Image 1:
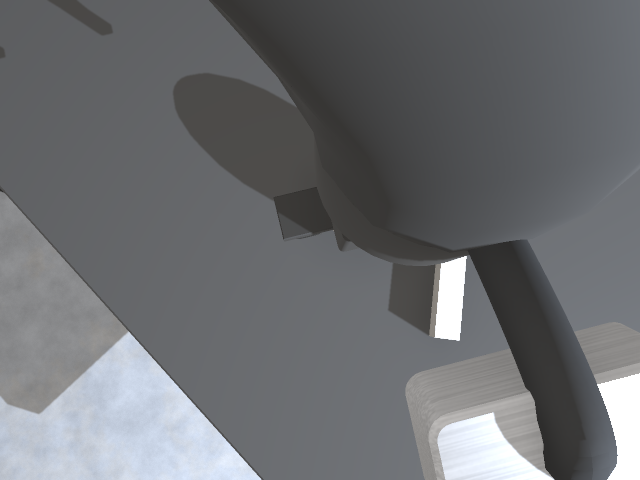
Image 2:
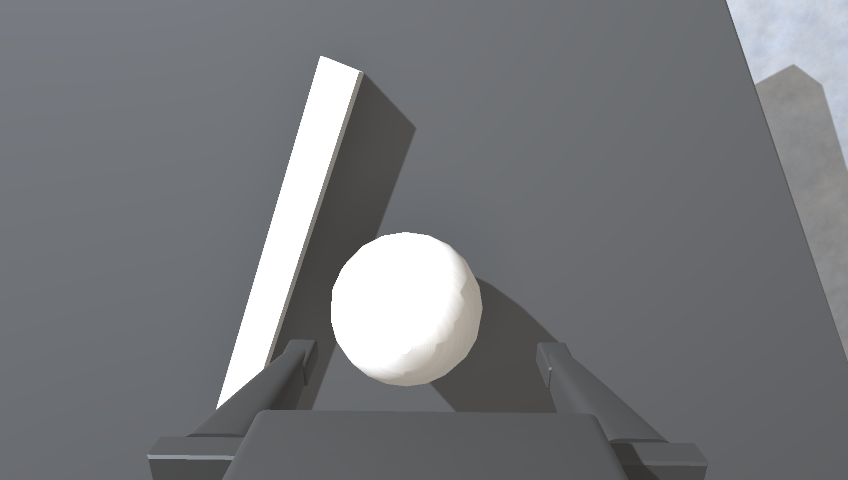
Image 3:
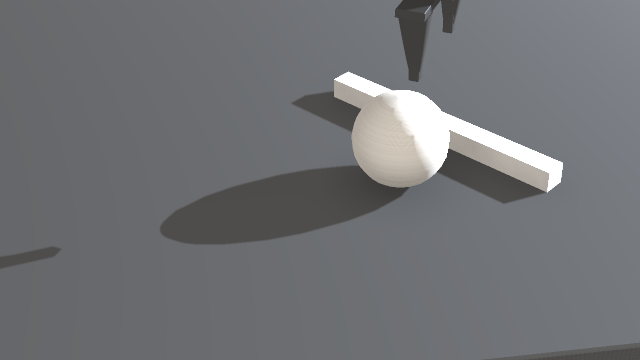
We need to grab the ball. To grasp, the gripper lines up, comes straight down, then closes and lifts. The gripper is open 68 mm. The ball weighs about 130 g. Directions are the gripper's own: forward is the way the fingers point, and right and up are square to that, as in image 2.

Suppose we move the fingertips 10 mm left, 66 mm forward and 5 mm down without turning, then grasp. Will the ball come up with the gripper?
No

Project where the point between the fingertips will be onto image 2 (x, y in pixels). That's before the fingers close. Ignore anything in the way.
(406, 281)

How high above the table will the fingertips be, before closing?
53 mm

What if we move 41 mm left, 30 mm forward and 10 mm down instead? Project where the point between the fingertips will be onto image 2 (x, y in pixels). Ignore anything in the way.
(320, 331)
